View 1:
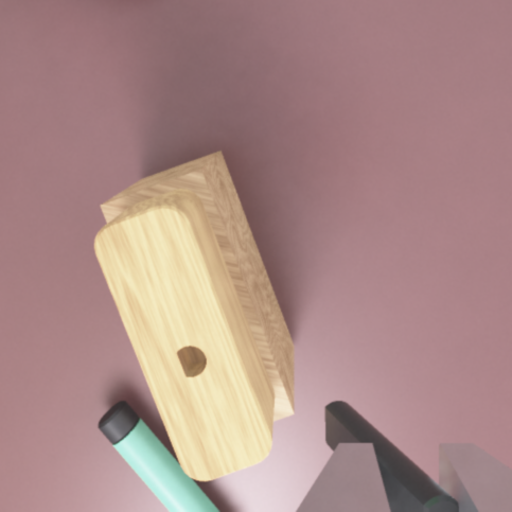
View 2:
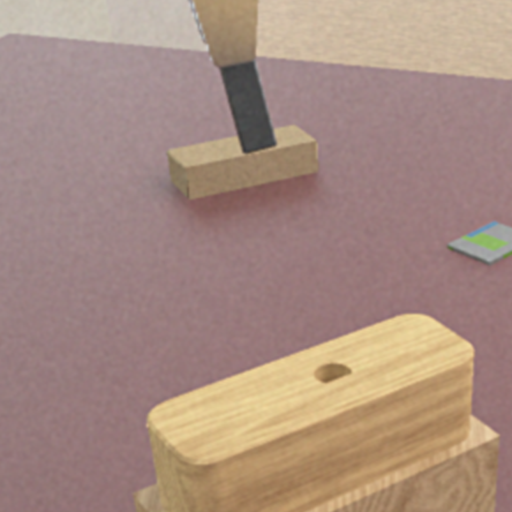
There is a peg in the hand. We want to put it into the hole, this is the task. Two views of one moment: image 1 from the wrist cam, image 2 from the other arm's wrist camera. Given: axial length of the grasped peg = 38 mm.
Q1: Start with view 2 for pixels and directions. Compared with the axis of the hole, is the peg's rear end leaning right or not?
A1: No
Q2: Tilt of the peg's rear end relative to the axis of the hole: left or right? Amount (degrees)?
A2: 11° left
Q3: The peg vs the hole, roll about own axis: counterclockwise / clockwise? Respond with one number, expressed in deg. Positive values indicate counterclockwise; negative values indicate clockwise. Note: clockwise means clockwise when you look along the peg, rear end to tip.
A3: -20
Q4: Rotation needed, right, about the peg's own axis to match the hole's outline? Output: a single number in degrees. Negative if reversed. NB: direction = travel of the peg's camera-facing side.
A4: +20
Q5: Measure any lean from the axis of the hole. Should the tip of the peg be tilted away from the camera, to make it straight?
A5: Yes
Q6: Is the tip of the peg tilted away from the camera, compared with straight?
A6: No
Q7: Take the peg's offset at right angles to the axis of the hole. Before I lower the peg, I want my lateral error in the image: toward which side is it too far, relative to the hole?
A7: The left.
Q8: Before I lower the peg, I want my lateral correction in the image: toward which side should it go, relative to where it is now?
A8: The right.
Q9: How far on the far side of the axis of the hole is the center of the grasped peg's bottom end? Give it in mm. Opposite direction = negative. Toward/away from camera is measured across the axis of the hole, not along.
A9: +35.0
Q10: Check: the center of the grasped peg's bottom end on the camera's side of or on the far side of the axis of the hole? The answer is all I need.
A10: Far side
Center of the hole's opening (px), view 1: [190, 361]
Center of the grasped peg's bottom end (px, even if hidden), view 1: [335, 421]
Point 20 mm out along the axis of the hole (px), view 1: [175, 402]
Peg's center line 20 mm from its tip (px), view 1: [381, 468]
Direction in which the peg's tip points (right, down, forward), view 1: [-0.36, 0.06, 0.93]
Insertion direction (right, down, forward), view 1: [-0.03, -0.08, 1.00]
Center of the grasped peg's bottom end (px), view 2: [260, 150]
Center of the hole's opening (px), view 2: [333, 373]
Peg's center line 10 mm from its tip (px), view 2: [248, 107]
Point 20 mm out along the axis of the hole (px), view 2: [329, 296]
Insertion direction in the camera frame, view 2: [0.02, 0.81, 0.59]
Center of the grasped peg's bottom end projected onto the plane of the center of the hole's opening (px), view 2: [273, 303]
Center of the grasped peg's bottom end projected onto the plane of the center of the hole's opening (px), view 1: [324, 334]
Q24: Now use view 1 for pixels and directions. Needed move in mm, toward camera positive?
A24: -12.2 mm
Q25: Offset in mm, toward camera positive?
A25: 12.2 mm
